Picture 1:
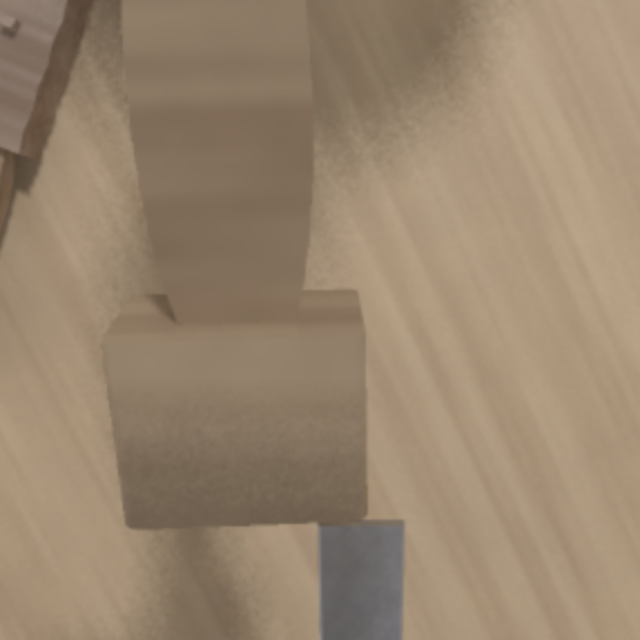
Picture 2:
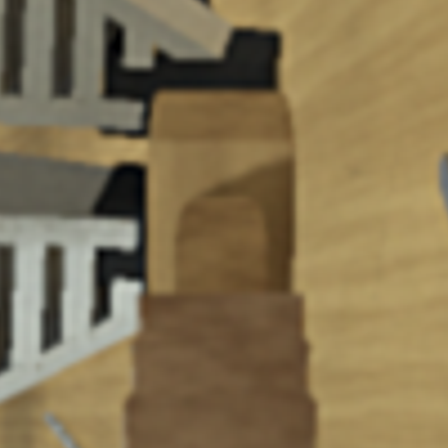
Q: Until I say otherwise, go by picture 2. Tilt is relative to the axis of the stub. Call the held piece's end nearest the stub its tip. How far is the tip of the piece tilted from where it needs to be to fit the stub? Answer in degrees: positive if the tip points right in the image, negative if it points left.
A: +2°

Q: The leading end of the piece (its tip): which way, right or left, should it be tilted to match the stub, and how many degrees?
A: Left, 2°

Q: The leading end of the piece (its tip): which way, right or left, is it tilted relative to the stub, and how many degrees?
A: Right, 2°

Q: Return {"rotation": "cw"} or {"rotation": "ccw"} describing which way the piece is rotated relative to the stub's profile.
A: {"rotation": "ccw"}

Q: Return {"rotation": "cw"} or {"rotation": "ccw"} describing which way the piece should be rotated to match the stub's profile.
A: {"rotation": "cw"}

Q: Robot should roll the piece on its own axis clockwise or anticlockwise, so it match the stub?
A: clockwise

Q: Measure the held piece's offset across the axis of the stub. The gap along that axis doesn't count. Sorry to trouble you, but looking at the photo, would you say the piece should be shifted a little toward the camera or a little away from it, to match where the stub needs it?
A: away

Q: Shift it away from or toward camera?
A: Away

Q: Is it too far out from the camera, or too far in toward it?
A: Too far in toward the camera, 7 mm.
